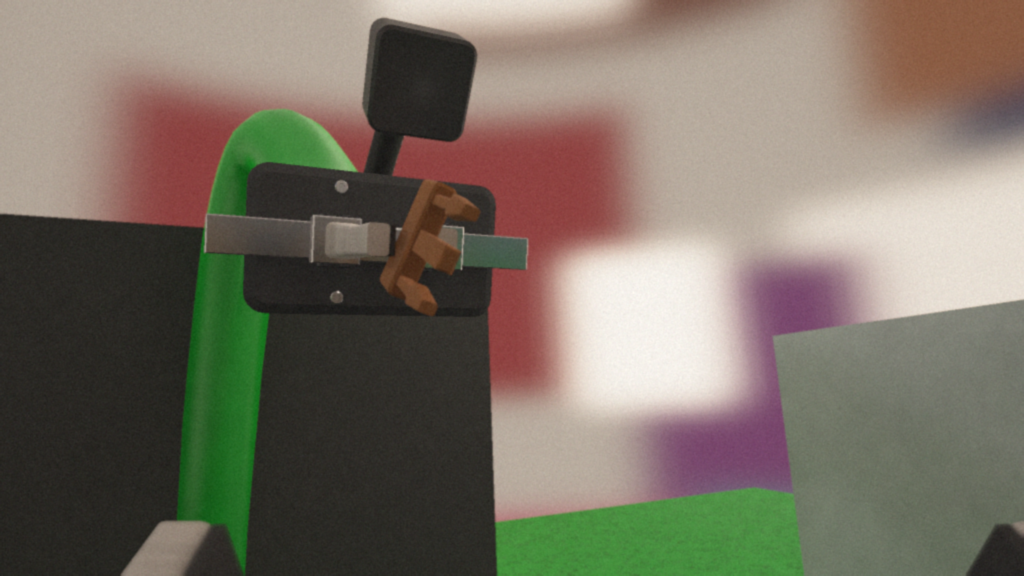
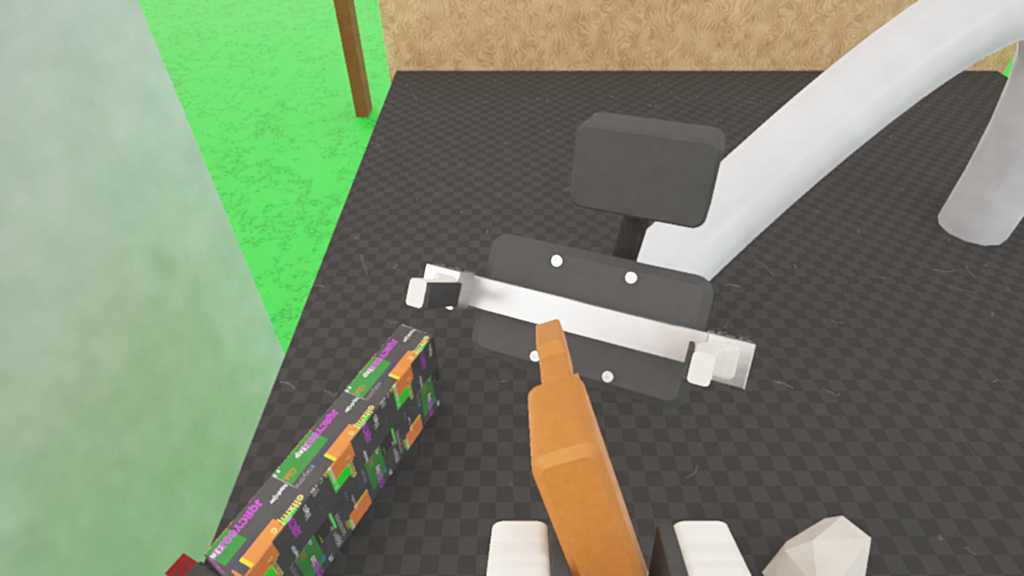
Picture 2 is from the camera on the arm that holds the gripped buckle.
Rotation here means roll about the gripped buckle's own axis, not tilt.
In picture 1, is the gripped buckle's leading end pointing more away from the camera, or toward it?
Toward

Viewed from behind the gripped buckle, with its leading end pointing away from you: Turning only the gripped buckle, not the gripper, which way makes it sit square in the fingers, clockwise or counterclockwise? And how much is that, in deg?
19.1° clockwise

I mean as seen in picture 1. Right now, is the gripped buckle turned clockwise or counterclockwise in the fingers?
Clockwise
